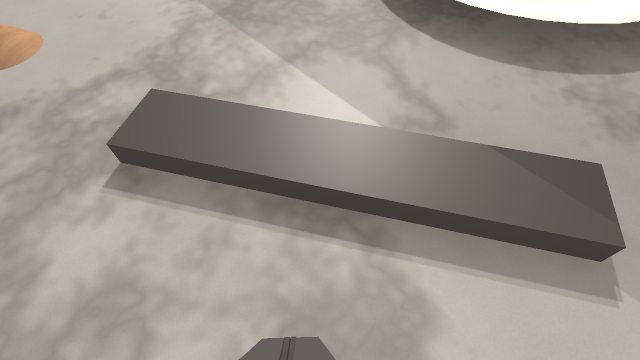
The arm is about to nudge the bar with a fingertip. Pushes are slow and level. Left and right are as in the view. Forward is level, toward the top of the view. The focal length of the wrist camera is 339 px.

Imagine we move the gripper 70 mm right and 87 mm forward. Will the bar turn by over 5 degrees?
Yes

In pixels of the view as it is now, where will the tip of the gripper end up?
(450, 143)

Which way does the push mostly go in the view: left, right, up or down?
up

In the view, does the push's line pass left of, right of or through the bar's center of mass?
Right of it

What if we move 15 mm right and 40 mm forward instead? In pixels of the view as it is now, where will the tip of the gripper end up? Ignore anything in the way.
(334, 237)
